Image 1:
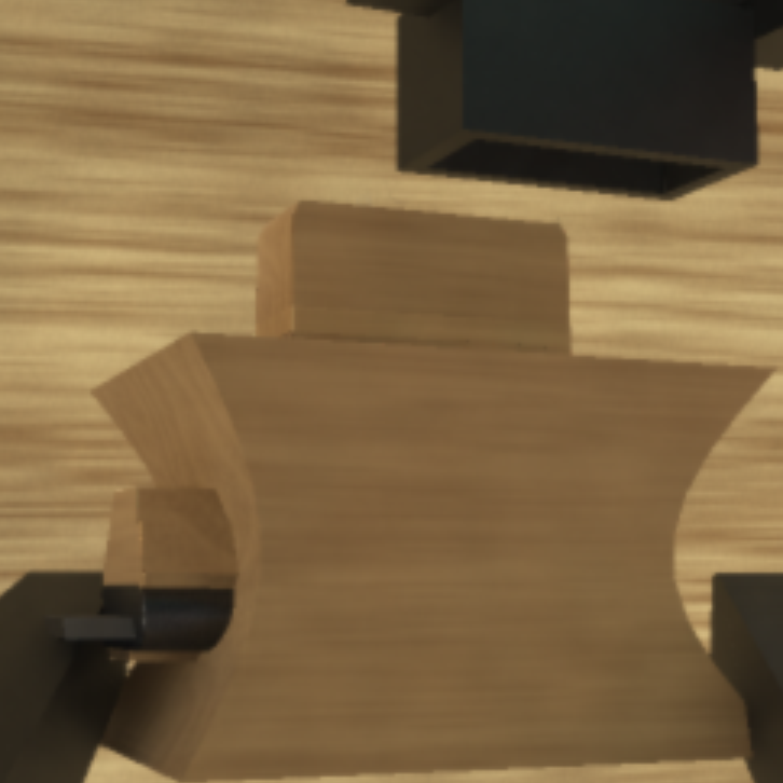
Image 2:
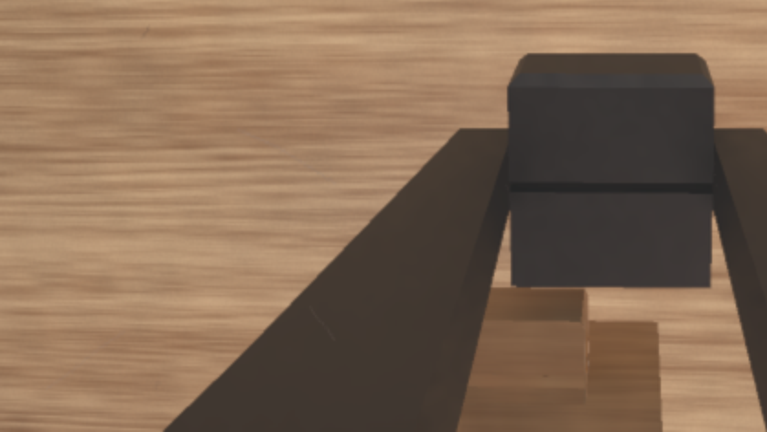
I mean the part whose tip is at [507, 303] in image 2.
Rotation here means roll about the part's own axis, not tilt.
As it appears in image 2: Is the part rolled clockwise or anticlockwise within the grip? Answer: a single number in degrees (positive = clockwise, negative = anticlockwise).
-23

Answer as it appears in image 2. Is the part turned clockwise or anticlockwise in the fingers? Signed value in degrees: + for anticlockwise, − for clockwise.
23

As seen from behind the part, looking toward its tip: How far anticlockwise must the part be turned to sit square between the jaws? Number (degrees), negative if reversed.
23
